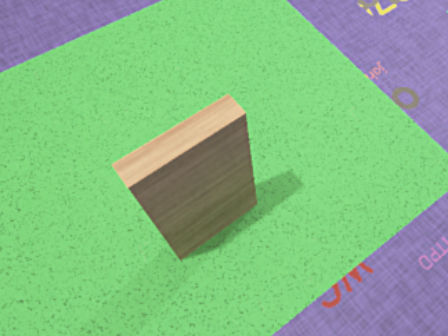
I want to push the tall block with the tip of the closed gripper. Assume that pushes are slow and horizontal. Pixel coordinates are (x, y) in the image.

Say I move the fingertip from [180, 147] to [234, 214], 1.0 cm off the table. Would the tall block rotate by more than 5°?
Yes.
